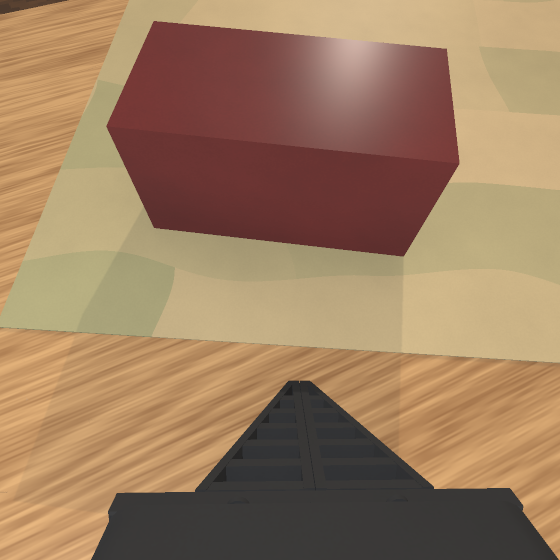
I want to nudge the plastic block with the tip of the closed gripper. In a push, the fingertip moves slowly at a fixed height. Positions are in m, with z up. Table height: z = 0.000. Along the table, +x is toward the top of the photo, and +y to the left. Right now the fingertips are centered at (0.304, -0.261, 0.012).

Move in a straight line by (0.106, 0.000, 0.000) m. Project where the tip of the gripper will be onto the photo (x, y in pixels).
(293, 172)

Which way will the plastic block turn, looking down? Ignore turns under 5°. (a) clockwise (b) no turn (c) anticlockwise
c
